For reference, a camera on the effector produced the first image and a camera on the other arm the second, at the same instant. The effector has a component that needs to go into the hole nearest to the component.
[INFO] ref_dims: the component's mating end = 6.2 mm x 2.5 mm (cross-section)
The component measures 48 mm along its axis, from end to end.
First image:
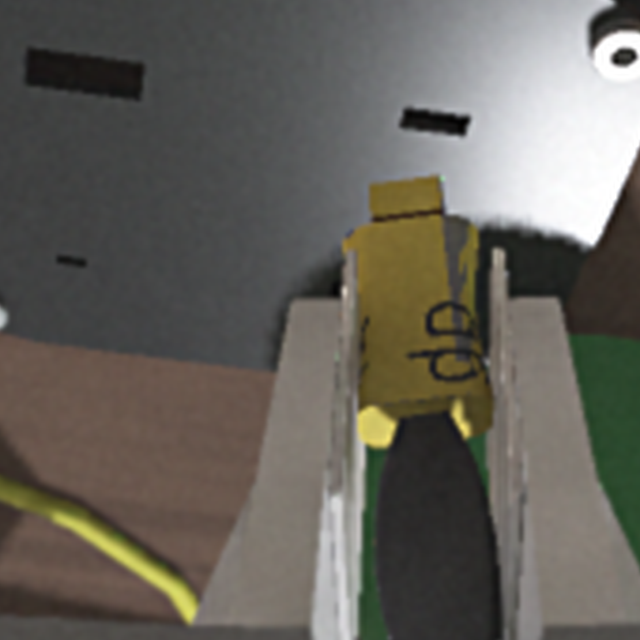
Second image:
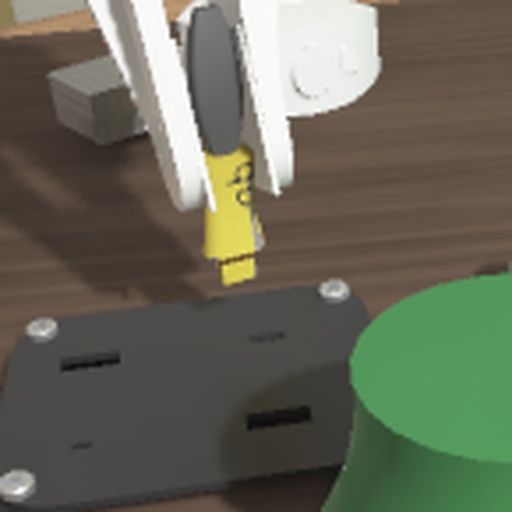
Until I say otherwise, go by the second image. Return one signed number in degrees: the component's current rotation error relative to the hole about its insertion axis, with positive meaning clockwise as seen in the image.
-19
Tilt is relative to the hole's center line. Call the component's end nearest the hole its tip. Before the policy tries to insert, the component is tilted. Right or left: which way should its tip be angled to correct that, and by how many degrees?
Right, 2 degrees
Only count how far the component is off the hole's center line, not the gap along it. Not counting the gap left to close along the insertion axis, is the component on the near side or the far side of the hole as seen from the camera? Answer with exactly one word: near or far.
far
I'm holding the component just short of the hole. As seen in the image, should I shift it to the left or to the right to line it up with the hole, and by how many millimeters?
To the right, 4 mm
